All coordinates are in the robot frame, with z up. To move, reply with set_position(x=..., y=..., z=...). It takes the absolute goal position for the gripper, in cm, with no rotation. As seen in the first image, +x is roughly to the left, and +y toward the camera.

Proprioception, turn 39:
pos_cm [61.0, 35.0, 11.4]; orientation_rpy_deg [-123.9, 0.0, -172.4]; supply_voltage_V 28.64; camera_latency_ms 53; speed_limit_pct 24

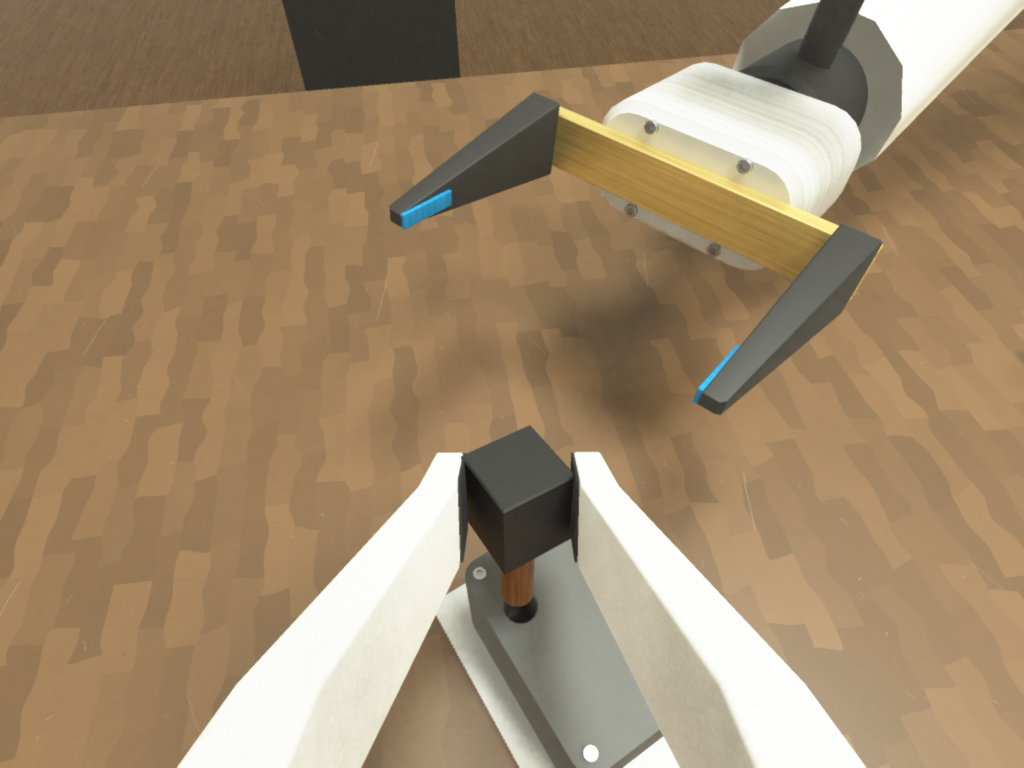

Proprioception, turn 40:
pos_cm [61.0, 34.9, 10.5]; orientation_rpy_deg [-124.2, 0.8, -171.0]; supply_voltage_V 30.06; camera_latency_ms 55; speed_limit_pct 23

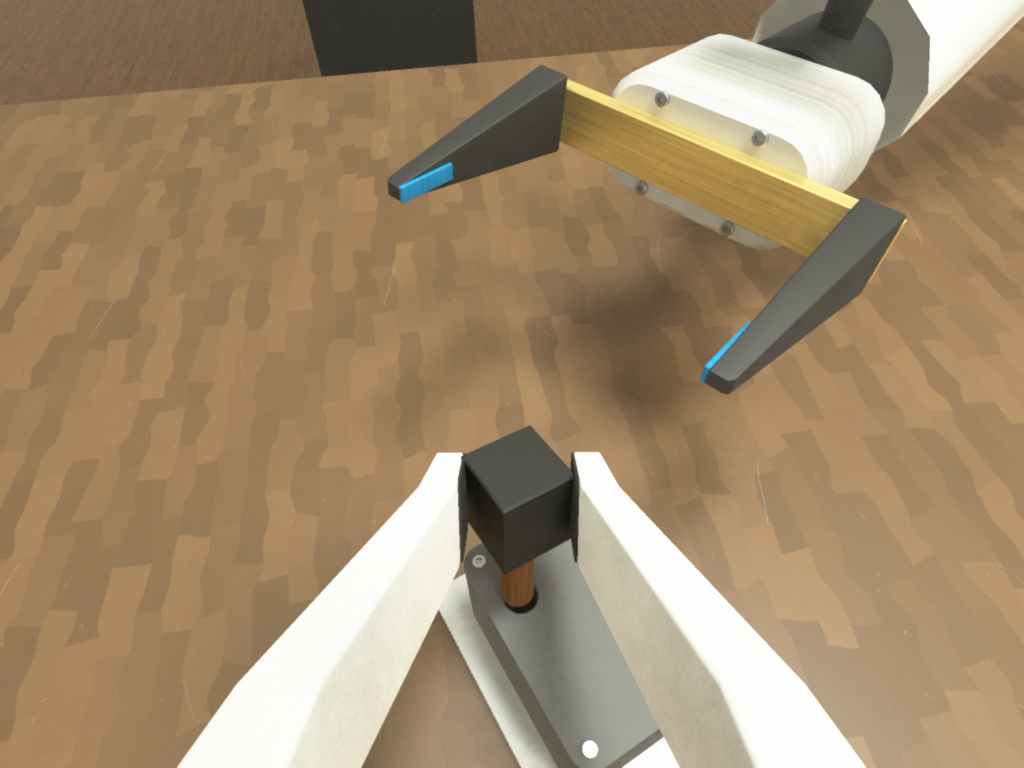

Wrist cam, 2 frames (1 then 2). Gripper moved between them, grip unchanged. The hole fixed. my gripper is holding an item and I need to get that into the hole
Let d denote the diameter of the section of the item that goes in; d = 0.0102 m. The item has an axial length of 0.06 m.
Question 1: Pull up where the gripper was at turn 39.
[61.0, 35.0, 11.4]
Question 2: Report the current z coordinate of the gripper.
10.5
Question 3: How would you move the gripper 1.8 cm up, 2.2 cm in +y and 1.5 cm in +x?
set_position(x=62.5, y=37.1, z=12.3)
